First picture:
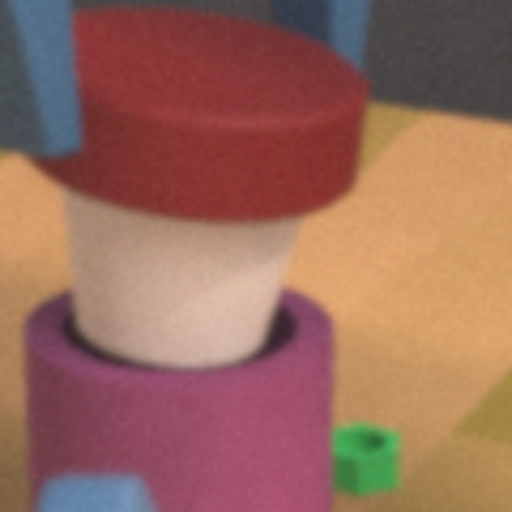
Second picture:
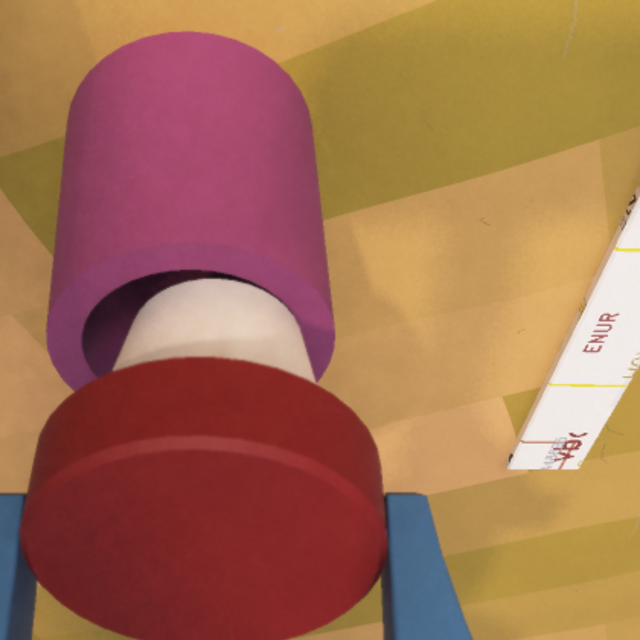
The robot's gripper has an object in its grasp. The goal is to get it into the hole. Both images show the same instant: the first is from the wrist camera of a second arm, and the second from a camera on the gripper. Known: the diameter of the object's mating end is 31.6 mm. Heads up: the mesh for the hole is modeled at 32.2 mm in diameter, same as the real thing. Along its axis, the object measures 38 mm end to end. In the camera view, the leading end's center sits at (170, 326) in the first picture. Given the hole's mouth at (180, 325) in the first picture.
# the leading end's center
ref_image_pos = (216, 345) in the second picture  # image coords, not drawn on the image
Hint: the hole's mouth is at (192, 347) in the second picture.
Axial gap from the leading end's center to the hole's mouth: 1.6 mm

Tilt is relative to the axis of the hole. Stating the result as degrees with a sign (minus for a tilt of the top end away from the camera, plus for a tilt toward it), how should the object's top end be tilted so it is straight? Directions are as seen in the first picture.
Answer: -2°

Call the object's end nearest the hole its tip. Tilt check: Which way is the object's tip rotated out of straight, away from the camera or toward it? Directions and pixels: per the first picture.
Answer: The tip is rotated 2° away from the camera.
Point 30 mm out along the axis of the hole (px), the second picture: (193, 524)
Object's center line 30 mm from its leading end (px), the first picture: (193, 116)
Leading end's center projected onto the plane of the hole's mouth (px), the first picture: (170, 337)
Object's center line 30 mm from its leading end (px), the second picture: (207, 512)
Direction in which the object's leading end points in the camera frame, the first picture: [-0.17, 0.89, 0.42]

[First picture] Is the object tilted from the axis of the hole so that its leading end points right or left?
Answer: Left

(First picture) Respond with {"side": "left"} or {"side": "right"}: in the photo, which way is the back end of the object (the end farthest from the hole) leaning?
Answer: {"side": "right"}
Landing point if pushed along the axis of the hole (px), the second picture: (216, 337)

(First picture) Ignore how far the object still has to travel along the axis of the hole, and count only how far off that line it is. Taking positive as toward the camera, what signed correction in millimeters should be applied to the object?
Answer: -4.0 mm

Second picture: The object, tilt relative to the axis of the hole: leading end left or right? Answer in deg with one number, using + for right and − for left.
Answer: 3

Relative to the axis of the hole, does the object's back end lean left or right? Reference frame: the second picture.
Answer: Left
